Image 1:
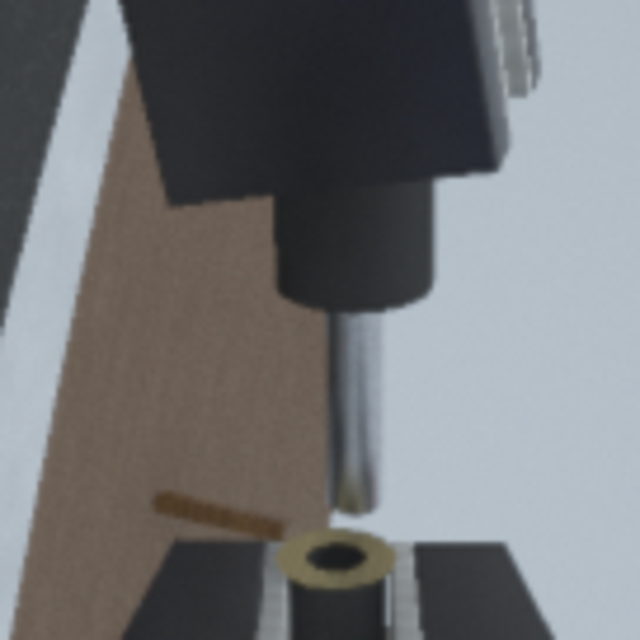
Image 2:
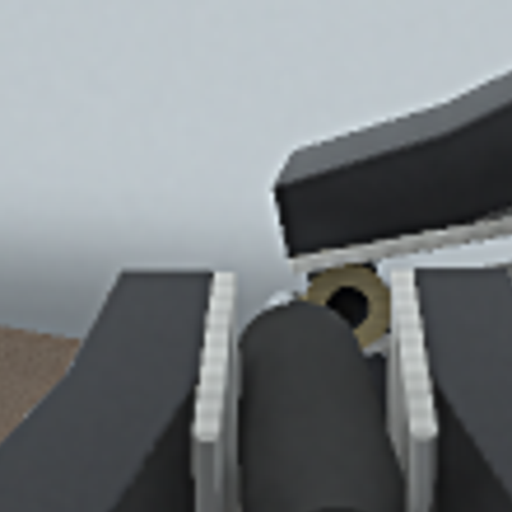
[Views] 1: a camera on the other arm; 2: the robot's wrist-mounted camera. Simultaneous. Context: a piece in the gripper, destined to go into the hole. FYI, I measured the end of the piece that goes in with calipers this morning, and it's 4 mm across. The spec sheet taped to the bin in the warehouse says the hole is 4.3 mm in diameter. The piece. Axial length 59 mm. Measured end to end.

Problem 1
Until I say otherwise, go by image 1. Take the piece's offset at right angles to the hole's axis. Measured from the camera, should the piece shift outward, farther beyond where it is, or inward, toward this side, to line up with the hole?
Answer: Inward

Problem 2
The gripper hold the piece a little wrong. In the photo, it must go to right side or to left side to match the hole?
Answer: Left side

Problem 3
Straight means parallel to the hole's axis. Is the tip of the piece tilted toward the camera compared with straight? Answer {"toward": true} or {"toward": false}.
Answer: {"toward": false}

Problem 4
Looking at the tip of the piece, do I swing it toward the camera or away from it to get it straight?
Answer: Toward
